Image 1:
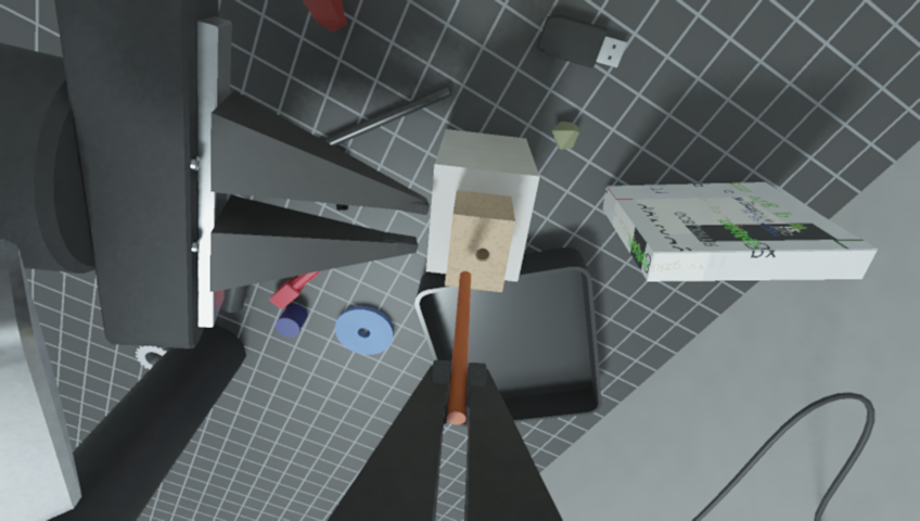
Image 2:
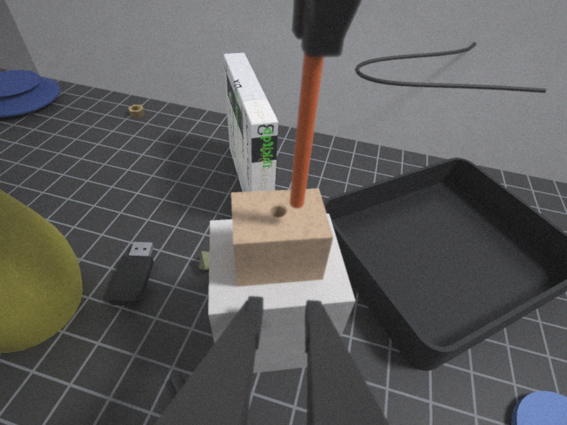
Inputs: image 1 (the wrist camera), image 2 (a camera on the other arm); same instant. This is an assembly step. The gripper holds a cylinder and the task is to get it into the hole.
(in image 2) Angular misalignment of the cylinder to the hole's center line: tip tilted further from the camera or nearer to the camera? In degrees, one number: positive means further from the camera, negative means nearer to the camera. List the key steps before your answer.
Tip at (296, 203)
30 mm back along its center line: (305, 128)
If it were straight, that would be at (305, 128)
The difference has a component of 0.0 px nearer to the camera
At about 1.95 px/mm, that's 0.0 / 1.95 = 0.0 mm
Its back end leans asin(0.0 / 30) = 0° that way
Answer: 0
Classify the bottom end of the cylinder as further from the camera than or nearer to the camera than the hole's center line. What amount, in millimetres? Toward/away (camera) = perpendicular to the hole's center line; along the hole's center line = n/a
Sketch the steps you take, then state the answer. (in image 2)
Image 2: tip at (296, 203), hole at (278, 210)
Image 1: tip at (465, 275), hole at (482, 254)
Let g be the gap along the axis, d the offset away from image 2's camera, and s the offset to the right in image 2
s ≈ 6.5 mm
In image 2 it looks 2.9 mm out along the axis: 0.69 g + 0.72 d - 0.03 s = 2.9
In image 1 it looks -7.2 mm across the axis (right is positive): 0.94 d - 0.33 s = -7.2
Solving: g = 10.1 mm, d = -5.4 mm
Answer: 5.4 mm nearer
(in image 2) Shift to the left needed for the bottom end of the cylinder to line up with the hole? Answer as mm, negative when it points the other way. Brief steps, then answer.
Tip at (296, 203), hole at (278, 210)
Gap along the axis ≈ 9.9 mm
Pushed straight in, it lands at (294, 222)
Its miss has a component of 17.4 px to the right
Scale that way ≈ 2.7 px/mm
Offset = 17.4 / 2.7 = 6.4 mm
Answer: 6.4
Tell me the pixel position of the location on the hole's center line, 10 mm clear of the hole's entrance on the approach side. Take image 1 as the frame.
(482, 267)
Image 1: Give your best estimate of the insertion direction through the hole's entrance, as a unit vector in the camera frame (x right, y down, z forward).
[0.05, -0.50, 0.86]
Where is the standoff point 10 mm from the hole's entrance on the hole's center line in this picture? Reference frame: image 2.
(279, 191)
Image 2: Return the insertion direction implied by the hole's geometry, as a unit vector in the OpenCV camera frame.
[-0.06, 0.69, 0.72]
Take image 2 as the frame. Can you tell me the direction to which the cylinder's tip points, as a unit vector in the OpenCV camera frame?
[-0.06, 0.69, 0.72]
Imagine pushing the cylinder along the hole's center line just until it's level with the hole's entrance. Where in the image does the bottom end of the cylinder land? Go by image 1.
(466, 263)
